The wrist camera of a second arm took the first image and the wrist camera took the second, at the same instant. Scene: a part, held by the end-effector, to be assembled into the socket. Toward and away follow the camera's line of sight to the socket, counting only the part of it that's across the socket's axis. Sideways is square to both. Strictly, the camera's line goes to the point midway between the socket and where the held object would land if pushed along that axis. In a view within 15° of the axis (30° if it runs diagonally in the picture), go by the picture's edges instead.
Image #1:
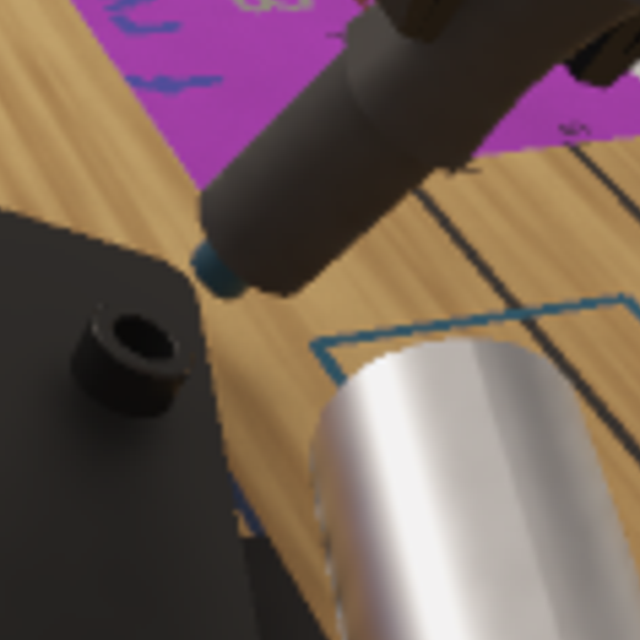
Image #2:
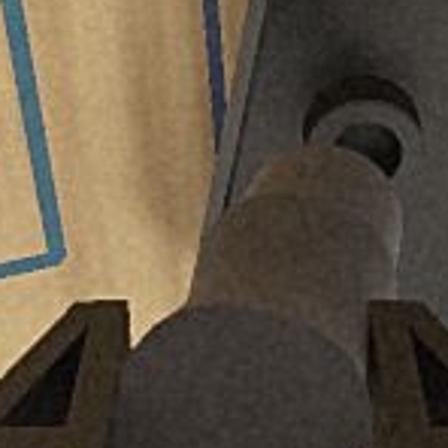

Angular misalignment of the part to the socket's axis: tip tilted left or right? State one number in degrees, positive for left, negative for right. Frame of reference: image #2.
-7
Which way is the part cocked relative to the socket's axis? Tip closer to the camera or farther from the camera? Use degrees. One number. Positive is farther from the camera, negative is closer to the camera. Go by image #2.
13
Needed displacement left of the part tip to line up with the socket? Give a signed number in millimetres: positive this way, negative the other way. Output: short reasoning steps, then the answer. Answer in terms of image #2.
Tip at [329, 203], socket at [365, 156]
Gap along the axis ≈ 11.6 mm
Pushed straight in, it lands at [324, 157]
Its miss has a component of 40.9 px left
Scale that way ≈ 8.12 px/mm
Offset = 40.9 / 8.12 = 5.0 mm
Answer: -5.0
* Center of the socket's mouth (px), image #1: [144, 337]
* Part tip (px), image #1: [215, 275]
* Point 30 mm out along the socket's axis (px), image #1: [245, 151]
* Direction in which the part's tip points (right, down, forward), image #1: [-0.53, 0.50, 0.68]
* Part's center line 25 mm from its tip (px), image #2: [302, 275]
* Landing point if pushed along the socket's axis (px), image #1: [177, 342]
